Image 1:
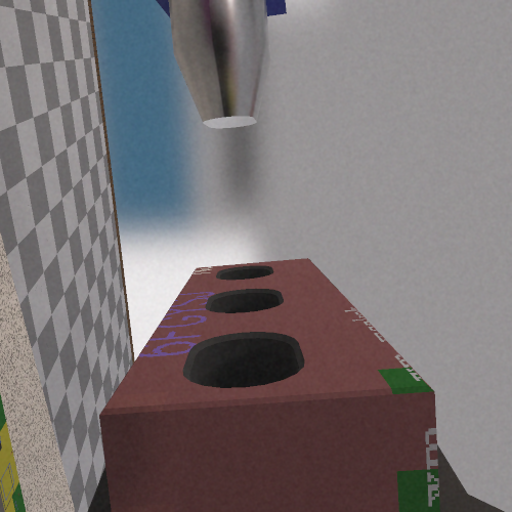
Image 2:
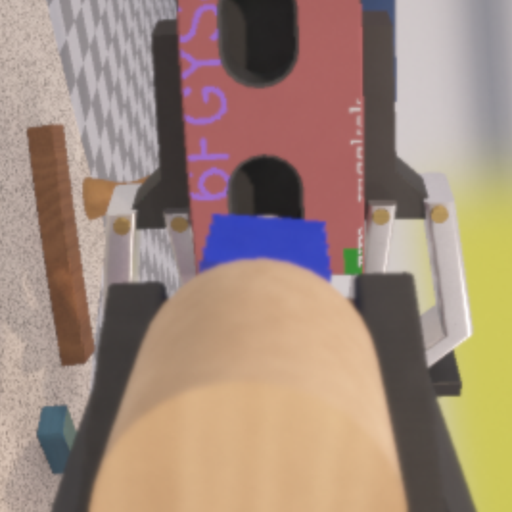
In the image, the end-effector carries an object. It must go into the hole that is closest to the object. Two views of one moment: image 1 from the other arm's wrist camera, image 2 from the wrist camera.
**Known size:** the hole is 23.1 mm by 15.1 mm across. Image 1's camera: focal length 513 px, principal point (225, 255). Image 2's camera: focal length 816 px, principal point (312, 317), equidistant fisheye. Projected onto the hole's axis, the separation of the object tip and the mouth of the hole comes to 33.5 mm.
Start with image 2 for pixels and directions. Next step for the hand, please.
Twist the object 6° counterclockwise, as seen from its tail end. Shift the object 2.2 mm to the far side. Then slide it straight in.
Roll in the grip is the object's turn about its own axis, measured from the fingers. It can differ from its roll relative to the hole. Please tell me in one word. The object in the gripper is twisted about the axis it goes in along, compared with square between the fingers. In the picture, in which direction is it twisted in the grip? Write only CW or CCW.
CW
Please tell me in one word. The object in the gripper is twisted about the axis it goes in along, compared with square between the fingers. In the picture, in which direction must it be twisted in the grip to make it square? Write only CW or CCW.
CCW
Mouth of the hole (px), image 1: (243, 355)
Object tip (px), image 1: (230, 122)
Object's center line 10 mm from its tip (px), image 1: (224, 49)
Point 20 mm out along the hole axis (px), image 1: (231, 218)
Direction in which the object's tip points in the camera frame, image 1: [0.09, 0.99, 0.12]
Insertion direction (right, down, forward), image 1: [0.09, 0.99, 0.12]
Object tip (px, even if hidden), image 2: (266, 253)
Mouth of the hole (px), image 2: (266, 209)
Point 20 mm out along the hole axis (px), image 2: (263, 240)
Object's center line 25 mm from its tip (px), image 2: (262, 312)
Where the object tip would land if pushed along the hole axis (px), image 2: (270, 200)
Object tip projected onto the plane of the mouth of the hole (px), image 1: (250, 350)
